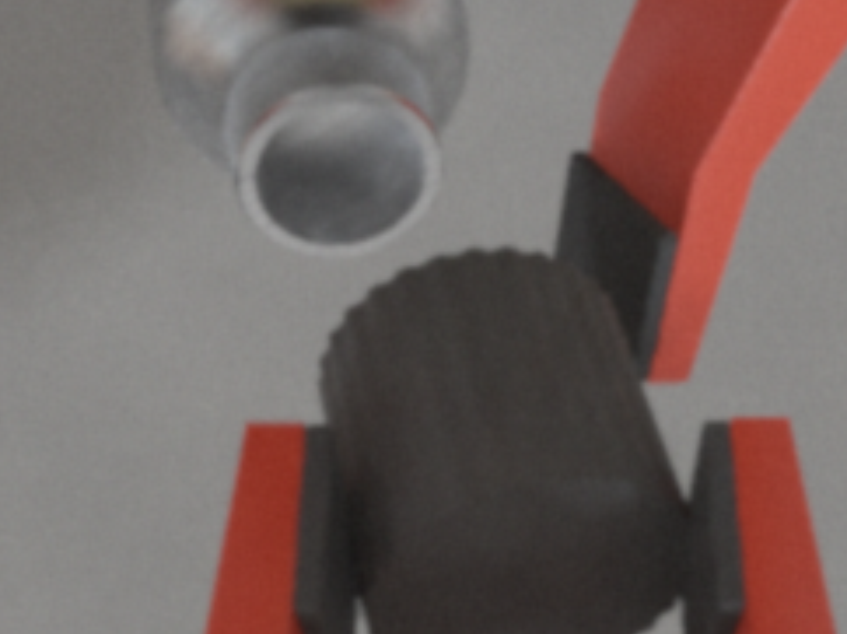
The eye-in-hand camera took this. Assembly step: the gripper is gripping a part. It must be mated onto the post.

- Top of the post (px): (341, 177)
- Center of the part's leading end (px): (470, 364)
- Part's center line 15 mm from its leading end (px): (506, 490)
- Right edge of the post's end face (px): (439, 154)
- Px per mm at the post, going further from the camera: 8.0
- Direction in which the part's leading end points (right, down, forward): [-0.22, -0.78, 0.59]

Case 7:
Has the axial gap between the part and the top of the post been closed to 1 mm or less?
No
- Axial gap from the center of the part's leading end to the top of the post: 29.6 mm
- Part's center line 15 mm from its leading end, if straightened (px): (504, 487)
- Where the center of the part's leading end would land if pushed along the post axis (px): (415, 165)

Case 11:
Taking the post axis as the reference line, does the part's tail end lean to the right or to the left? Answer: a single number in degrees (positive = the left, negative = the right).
0
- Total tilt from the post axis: 2°
